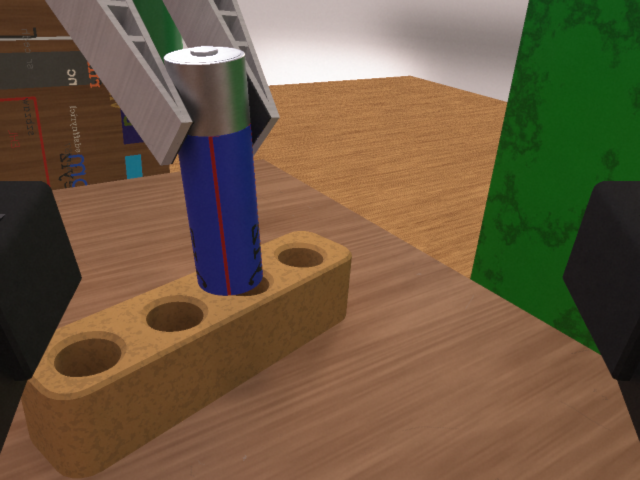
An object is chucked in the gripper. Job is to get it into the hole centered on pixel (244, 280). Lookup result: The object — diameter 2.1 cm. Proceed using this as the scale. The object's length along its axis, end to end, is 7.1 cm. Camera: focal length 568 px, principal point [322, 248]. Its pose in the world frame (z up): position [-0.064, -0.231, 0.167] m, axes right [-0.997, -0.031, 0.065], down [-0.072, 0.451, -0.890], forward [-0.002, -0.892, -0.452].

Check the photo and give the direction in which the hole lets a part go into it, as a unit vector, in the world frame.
[0.00, 0.00, -1.00]

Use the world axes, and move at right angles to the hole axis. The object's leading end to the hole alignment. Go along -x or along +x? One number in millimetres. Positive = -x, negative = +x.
-4.7

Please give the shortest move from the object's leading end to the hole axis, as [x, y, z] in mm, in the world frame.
[4.7, -60.2, 0.0]

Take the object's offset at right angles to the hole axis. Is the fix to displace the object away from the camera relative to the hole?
Yes

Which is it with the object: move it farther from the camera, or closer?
Move it farther from the camera, 60.1 mm.

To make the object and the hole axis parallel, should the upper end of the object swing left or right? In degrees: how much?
Right, 5 deg

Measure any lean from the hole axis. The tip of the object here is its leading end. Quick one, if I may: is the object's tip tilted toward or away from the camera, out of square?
Away

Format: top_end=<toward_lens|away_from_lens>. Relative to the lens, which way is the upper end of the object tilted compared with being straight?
top_end=toward_lens
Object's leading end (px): [230, 277]
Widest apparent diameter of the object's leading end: 66 px
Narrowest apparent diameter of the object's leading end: 35 px
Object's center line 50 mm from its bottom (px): [213, 128]
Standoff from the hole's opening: 36.3 mm
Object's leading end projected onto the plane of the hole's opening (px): [231, 367]
